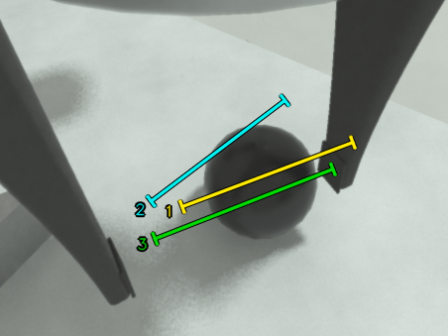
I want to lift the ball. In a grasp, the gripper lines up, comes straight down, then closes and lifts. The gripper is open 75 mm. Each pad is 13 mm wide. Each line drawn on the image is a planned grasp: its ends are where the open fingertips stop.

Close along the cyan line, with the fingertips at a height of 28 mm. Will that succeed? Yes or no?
No
